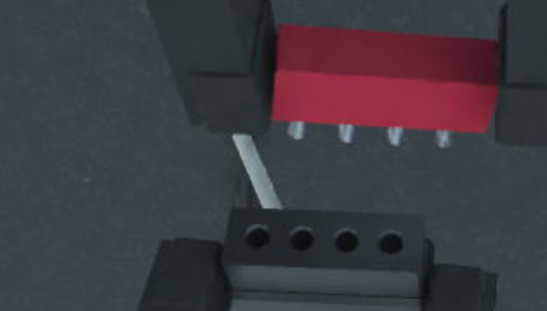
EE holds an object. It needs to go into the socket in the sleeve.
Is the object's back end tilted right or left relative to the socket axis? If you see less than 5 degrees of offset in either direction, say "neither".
right

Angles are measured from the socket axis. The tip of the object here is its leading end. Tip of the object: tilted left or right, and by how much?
Left by 10°

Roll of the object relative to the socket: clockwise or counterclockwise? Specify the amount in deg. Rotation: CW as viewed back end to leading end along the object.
5 degrees counterclockwise

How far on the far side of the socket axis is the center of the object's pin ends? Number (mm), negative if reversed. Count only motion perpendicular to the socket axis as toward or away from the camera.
+4

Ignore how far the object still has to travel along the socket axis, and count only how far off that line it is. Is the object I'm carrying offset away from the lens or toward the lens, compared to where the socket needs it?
It's offset away from the lens.

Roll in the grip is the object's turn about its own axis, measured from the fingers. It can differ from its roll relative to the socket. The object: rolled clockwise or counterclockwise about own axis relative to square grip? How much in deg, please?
6 degrees counterclockwise

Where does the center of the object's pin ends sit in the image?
(372, 135)

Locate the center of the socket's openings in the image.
(324, 239)

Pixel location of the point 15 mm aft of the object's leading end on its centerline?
(383, 82)

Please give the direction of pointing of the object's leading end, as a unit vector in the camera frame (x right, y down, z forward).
[-0.18, 0.56, 0.81]

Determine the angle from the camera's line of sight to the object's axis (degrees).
33

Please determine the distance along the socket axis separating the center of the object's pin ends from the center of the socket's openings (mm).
24

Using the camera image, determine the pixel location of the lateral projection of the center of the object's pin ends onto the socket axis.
(309, 168)

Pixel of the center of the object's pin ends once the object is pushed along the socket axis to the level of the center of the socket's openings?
(380, 208)
